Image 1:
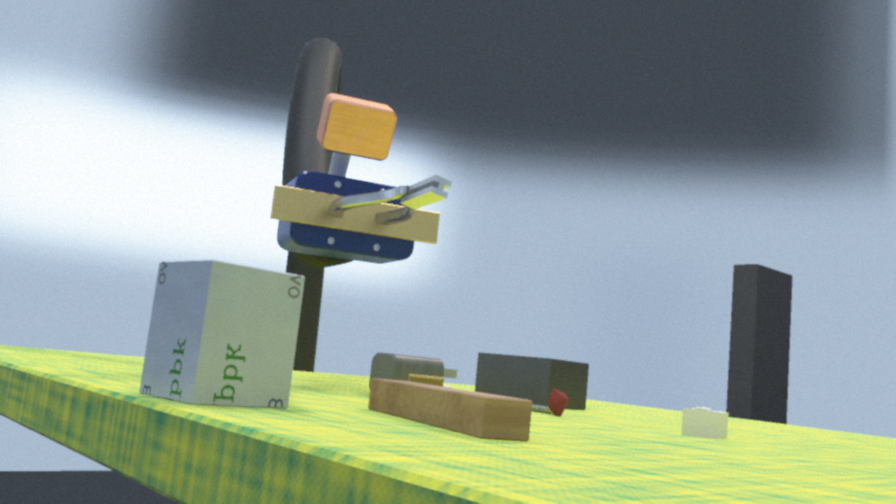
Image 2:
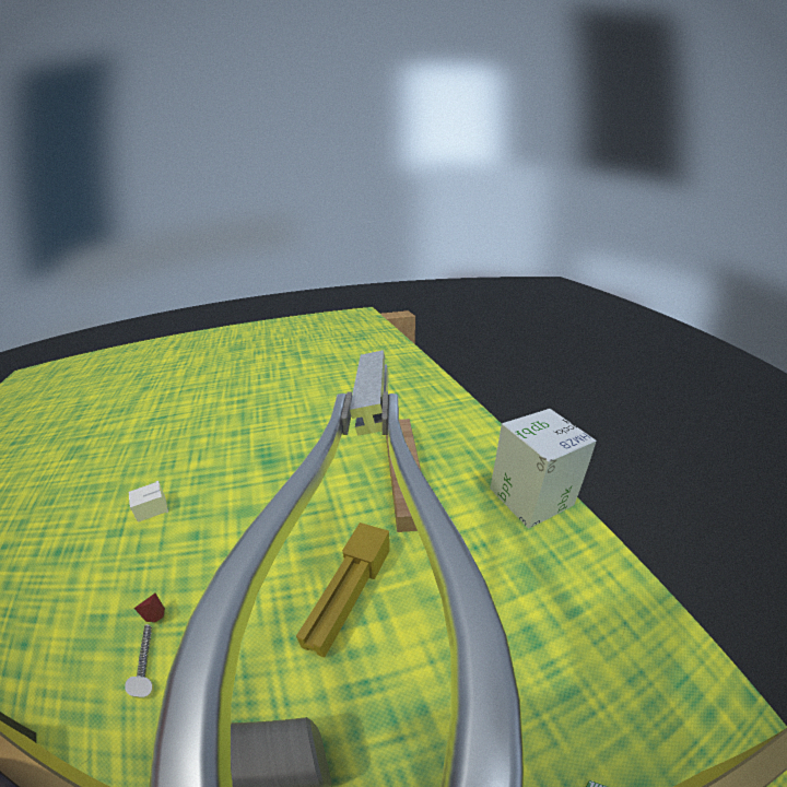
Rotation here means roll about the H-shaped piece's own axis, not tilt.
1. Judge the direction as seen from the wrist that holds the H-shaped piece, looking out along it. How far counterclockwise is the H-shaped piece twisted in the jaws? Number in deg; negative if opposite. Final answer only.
+12.6
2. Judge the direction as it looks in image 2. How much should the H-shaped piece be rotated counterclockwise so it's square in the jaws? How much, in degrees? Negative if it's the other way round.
-12.6
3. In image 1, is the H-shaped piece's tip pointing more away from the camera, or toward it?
Toward
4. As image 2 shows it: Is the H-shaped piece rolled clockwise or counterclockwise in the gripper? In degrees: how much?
Counterclockwise, 12.6 deg
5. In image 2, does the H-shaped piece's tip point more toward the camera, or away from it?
Away
